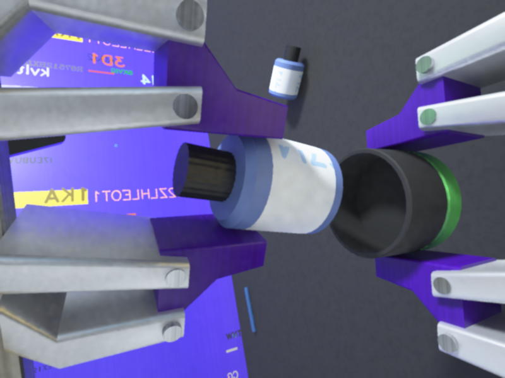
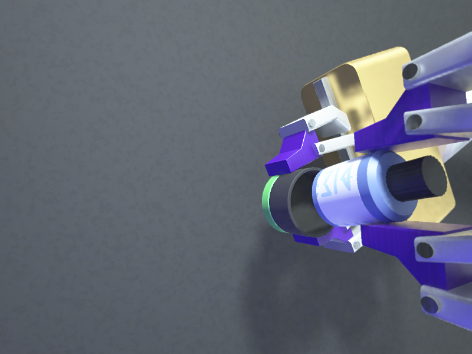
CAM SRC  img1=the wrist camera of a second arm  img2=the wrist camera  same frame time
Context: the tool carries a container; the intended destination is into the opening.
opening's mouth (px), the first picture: x=360, y=203
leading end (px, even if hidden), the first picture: x=315, y=191
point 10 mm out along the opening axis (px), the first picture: x=337, y=204
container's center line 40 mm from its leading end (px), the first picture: x=194, y=171
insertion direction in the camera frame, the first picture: [0.89, -0.01, 0.45]
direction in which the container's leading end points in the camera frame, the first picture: [0.86, 0.13, 0.49]
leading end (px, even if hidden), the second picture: x=331, y=197
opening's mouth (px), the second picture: x=316, y=202
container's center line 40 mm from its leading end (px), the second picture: x=423, y=177
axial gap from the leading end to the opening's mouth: 15.6 mm
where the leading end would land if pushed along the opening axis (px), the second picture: x=308, y=197
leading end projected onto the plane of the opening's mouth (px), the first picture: x=351, y=191

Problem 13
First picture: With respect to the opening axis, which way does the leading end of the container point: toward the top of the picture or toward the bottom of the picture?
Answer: down

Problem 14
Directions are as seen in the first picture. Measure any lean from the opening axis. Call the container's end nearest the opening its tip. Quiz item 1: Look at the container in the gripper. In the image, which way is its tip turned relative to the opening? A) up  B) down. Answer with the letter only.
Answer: B

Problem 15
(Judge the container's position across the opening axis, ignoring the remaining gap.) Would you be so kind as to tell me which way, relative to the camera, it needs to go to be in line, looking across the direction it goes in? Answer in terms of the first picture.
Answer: Toward the camera

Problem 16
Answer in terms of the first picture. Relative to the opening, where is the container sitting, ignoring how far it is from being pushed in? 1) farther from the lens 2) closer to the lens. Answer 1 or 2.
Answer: 1

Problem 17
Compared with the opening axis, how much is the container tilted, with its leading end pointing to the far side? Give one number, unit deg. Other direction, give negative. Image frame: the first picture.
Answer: 4

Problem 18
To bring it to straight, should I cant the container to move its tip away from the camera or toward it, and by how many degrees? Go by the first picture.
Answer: Tip toward the camera, 4°

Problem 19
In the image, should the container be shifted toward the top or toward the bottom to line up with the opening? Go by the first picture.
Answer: Toward the bottom
